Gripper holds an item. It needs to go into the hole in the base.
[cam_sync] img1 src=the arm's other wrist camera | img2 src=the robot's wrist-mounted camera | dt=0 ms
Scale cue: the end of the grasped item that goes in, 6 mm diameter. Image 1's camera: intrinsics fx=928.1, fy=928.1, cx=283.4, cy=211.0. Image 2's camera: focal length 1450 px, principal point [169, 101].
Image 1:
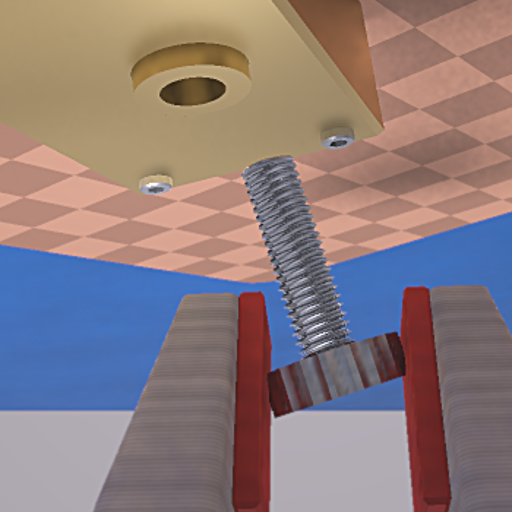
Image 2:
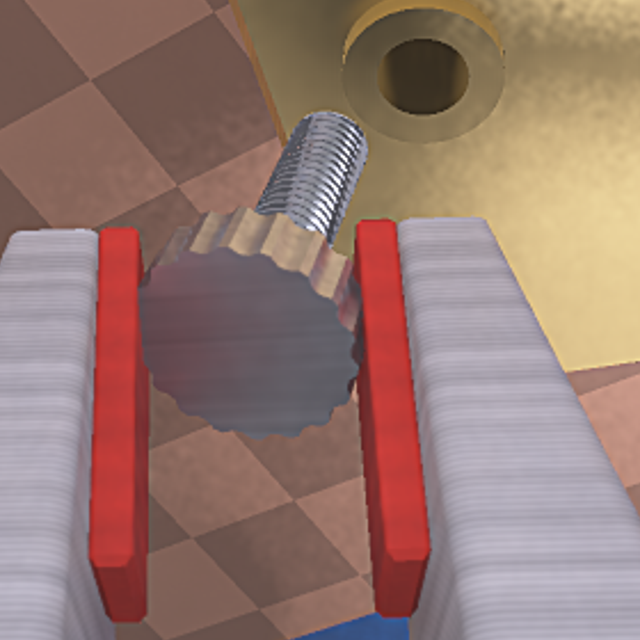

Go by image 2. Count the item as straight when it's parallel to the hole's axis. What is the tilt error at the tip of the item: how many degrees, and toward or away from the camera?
5° away from the camera
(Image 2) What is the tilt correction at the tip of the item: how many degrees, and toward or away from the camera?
5° toward the camera
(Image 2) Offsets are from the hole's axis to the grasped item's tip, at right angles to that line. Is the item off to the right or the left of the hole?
It's off to the left.
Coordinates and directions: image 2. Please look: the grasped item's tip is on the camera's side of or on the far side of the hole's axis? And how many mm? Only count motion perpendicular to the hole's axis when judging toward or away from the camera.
Far side, 0.1 mm
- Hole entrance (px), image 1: [193, 92]
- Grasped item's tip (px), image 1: [267, 165]
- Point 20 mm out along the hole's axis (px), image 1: [214, 270]
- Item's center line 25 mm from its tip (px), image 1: [343, 395]
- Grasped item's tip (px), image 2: [330, 143]
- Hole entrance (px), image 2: [422, 77]
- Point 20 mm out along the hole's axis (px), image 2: [423, 234]
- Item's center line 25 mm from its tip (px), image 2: [241, 346]
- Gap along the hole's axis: 9.6 mm
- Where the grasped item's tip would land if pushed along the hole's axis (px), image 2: [336, 75]
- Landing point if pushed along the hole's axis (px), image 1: [255, 82]
